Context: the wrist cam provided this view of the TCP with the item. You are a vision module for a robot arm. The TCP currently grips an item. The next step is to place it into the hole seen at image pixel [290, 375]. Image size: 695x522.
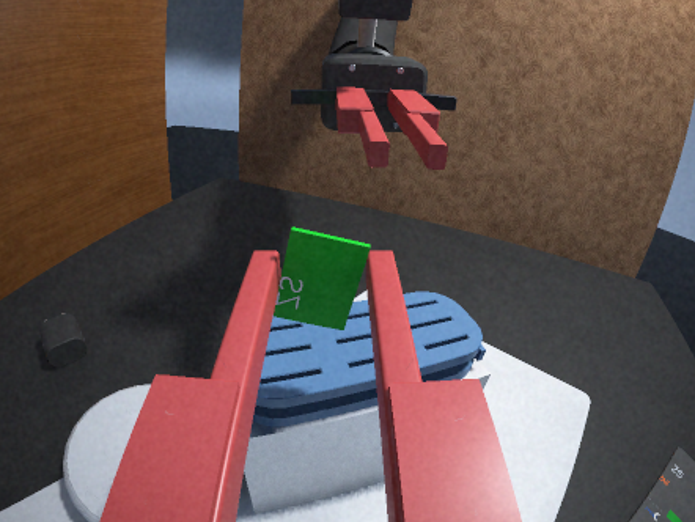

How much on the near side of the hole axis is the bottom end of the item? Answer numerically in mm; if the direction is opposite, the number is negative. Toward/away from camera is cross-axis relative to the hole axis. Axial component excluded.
+1.2

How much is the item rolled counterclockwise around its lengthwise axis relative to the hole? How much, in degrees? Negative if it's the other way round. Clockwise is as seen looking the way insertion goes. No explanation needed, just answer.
-20

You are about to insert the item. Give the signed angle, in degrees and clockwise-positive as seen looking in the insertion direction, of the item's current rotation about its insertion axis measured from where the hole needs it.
+20°

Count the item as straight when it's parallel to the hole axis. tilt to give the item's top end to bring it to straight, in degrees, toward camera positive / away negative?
+3°

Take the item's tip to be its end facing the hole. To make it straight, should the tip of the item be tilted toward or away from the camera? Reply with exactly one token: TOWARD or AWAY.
AWAY

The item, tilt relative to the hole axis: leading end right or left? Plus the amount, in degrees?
Left, 9 degrees

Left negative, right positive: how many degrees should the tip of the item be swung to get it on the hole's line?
9°

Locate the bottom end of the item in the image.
[308, 322]

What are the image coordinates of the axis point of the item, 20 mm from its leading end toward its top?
[322, 271]

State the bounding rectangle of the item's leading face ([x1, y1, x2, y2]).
[273, 313, 343, 331]

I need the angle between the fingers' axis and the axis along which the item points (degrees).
95 degrees

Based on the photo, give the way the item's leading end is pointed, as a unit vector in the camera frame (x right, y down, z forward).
[-0.24, 0.87, 0.43]

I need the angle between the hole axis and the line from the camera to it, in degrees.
41 degrees

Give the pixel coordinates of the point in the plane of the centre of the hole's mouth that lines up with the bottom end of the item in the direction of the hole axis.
[306, 378]

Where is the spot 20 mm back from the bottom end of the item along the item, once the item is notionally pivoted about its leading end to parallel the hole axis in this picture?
[311, 272]
